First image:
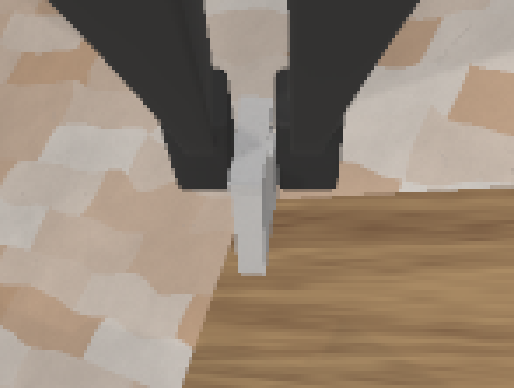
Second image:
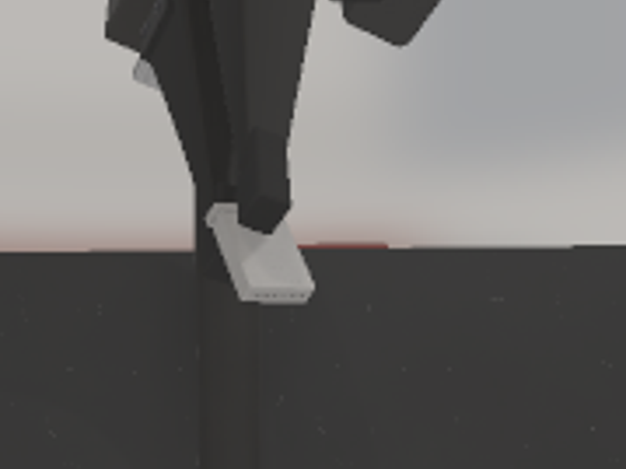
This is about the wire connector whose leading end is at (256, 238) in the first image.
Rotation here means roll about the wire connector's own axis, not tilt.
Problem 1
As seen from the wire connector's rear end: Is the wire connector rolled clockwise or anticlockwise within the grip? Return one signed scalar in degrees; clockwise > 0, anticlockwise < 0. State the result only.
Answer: +5
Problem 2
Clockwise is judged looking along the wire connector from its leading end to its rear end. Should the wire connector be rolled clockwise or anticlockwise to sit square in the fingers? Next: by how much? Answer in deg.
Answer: 5° clockwise
